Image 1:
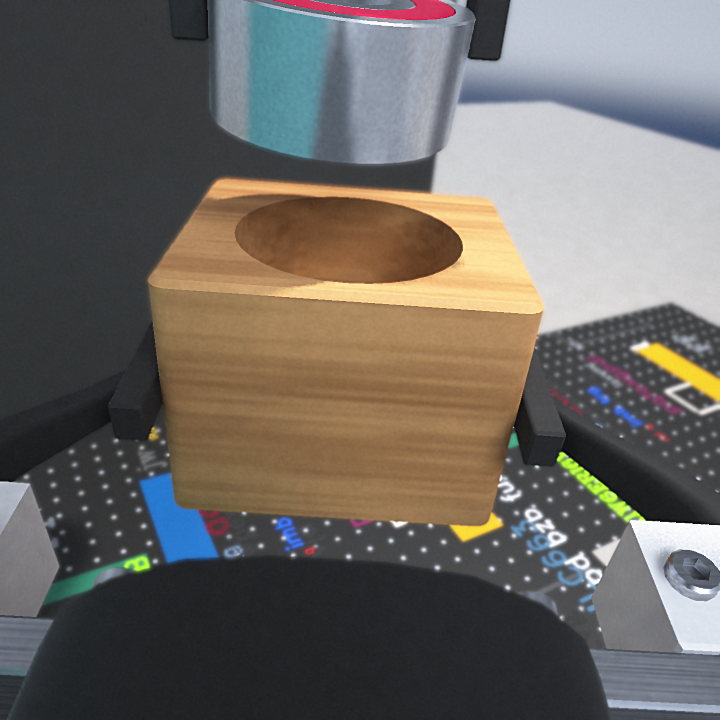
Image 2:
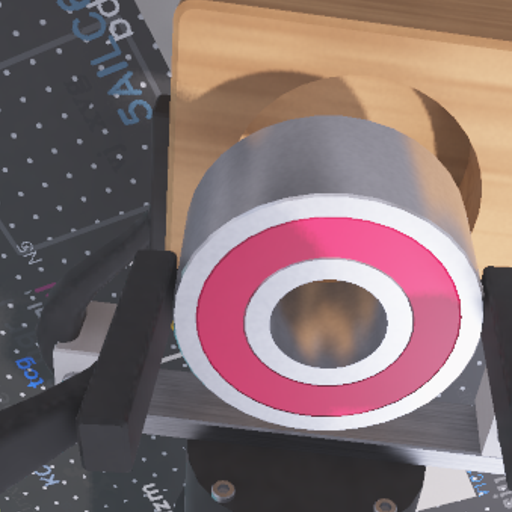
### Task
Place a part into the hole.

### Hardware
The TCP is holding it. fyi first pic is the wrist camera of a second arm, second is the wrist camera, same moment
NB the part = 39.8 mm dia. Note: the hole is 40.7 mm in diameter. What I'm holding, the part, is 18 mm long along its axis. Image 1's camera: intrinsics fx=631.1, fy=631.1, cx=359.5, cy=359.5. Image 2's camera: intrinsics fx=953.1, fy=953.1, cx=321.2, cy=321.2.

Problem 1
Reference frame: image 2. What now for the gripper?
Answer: Tilt the part's tail end 3° left and 5° toward the camera, pivoting on its leading end. Shift the part 4 mm right and 3 mm away from the camera. Then slide it straight in.
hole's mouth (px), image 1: [349, 233]
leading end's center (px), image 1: [332, 118]
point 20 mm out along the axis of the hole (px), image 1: [357, 117]
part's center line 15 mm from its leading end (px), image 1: [341, 18]
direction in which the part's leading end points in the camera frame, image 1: [-0.12, 0.79, 0.60]
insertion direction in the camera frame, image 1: [-0.07, 0.84, 0.54]
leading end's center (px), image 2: [326, 241]
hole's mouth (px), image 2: [353, 197]
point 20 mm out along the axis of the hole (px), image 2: [353, 264]
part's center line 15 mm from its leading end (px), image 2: [328, 309]
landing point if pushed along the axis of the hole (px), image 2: [329, 179]
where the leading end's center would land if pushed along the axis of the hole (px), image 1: [327, 226]
